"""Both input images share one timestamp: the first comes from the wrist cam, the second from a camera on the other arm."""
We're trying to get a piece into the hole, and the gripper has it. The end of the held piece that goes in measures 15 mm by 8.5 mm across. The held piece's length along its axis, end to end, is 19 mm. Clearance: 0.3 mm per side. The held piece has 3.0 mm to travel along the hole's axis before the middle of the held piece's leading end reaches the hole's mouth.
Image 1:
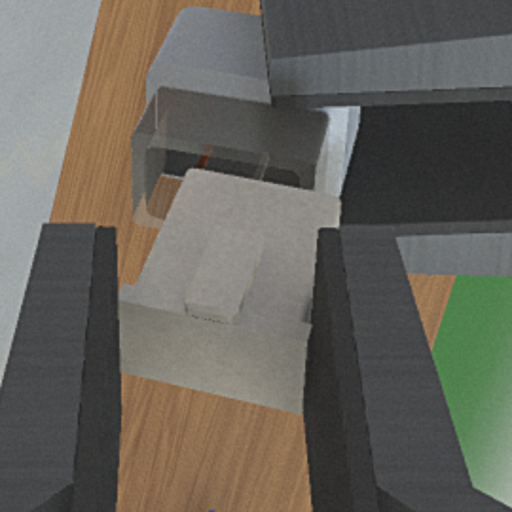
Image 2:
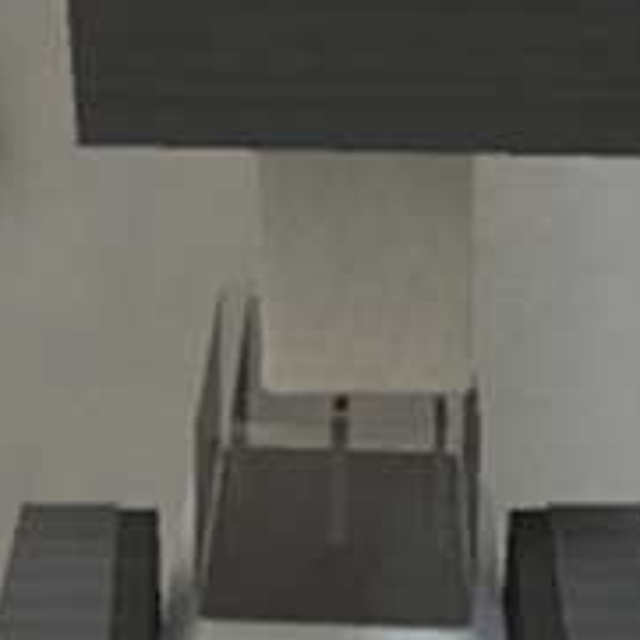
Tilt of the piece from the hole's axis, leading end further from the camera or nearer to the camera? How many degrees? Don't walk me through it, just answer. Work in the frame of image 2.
1.4 deg nearer
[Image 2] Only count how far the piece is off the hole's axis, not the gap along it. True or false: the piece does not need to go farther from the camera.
False
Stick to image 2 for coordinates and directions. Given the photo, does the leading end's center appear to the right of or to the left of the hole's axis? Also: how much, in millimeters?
1.2 mm right
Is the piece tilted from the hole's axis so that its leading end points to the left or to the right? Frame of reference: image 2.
right
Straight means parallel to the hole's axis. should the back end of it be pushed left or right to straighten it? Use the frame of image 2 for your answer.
right
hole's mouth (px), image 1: (220, 194)
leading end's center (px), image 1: (262, 213)
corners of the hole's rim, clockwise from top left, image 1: (144, 145), (300, 171), (295, 243), (145, 216)
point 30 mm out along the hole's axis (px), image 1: (131, 423)
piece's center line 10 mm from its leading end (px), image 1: (235, 285)
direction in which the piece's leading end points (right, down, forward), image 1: [0.29, -0.55, 0.78]
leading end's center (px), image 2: (369, 333)
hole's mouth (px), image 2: (341, 356)
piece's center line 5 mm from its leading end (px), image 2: (368, 221)
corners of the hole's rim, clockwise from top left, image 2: (249, 292), (440, 297), (447, 430), (229, 423)
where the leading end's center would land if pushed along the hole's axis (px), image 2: (367, 399)
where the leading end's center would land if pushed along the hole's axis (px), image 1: (268, 193)
